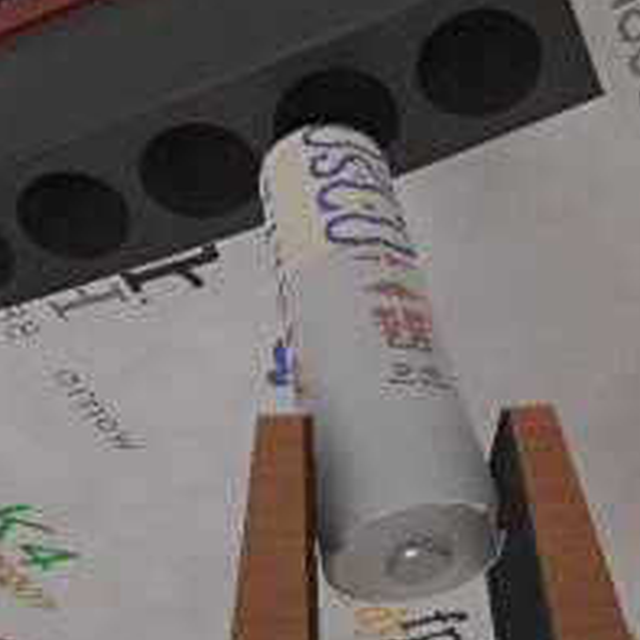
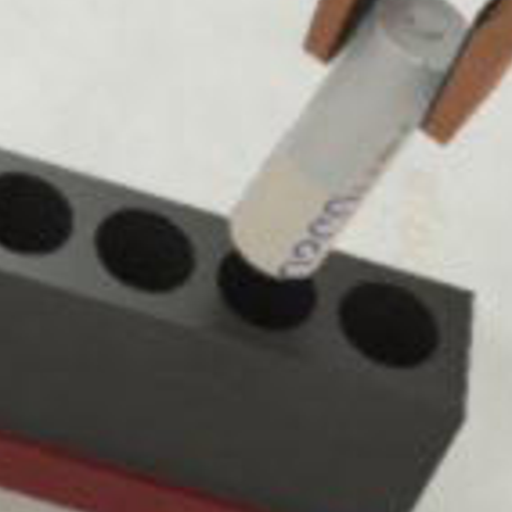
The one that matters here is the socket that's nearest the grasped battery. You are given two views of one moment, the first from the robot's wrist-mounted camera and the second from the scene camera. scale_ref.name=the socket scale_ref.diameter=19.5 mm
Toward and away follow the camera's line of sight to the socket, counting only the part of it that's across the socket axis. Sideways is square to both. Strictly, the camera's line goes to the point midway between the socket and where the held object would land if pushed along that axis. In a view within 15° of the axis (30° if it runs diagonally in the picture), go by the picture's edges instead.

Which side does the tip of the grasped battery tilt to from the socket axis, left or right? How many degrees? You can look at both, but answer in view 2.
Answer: 6.4° left
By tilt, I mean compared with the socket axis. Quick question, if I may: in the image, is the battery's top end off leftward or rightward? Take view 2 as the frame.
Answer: It is off 6.4° rightward.
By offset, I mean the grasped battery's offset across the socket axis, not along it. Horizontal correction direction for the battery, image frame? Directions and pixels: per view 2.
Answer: right
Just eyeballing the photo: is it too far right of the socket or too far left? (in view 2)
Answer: It's too far left.
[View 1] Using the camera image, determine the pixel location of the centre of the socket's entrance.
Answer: [336, 121]
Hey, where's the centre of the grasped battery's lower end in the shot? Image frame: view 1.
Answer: [322, 176]
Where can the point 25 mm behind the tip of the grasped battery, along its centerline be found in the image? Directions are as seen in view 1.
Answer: [351, 292]
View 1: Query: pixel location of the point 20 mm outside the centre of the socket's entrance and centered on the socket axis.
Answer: [343, 205]
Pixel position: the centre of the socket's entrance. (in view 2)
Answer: [266, 287]
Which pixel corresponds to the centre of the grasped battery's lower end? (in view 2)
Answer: [275, 236]
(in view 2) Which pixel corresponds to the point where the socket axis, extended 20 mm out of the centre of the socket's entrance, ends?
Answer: [298, 222]
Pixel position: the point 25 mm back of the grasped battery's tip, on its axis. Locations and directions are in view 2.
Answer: [330, 159]
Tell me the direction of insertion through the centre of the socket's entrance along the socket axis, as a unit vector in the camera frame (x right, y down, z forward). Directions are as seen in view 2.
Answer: [-0.19, 0.74, 0.65]
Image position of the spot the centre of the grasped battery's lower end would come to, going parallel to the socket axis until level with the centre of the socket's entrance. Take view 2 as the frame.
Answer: [254, 279]
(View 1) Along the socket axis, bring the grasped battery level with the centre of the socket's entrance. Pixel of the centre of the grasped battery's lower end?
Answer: [319, 122]
